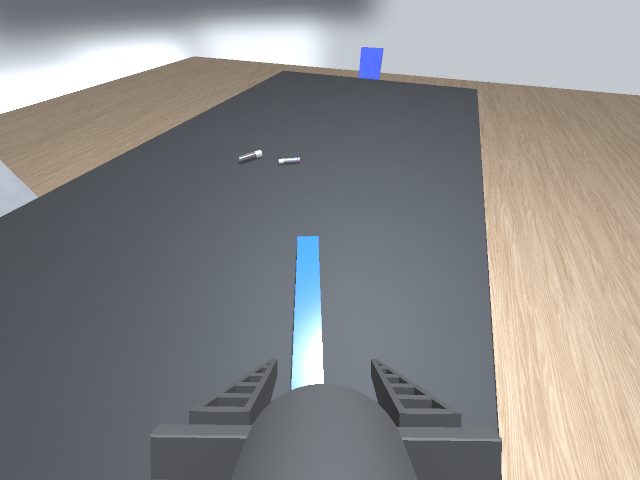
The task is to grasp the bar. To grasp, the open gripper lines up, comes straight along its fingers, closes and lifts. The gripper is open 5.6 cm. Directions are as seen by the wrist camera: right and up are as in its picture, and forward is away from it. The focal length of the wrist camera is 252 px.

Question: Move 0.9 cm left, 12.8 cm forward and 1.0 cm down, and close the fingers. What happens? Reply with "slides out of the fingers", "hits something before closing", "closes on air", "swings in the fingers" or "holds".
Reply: holds

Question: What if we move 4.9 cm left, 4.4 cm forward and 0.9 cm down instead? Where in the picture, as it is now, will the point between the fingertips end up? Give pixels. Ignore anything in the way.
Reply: [259, 350]

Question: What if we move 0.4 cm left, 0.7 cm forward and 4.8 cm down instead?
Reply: [318, 437]
